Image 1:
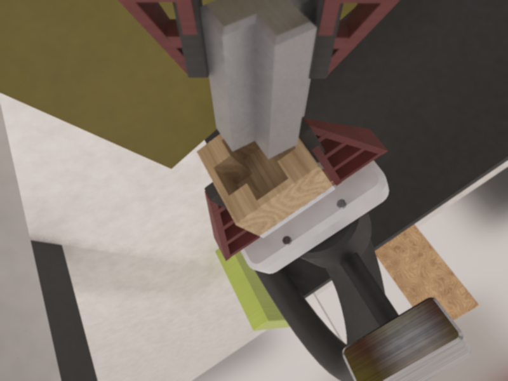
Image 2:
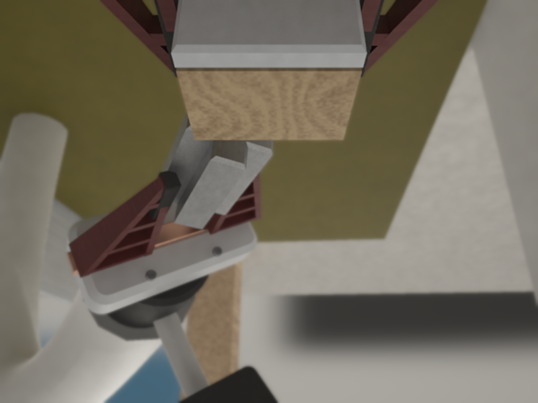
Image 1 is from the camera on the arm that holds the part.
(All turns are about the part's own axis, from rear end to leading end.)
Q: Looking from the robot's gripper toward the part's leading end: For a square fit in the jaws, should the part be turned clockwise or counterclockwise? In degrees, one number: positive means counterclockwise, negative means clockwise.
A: -31.4
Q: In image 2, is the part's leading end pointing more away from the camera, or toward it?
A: toward
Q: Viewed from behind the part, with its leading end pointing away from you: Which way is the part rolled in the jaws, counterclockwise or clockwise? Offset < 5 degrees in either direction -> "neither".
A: counterclockwise
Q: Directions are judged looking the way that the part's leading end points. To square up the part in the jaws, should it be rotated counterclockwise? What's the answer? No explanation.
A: no
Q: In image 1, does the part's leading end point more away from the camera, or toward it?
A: away
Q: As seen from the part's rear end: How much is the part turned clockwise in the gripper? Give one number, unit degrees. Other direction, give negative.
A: -31.4
